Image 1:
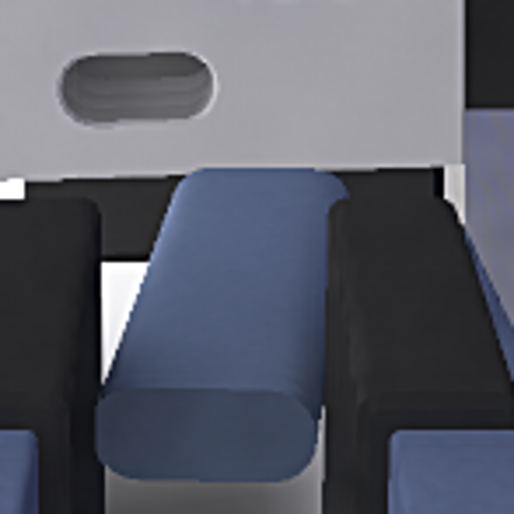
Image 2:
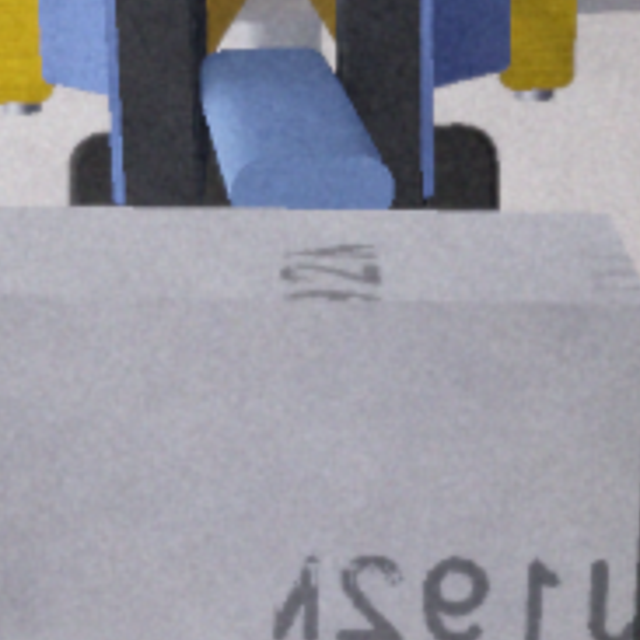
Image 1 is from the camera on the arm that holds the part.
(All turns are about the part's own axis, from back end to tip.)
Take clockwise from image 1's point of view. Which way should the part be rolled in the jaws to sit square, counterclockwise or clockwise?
Clockwise

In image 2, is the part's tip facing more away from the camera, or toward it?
Toward
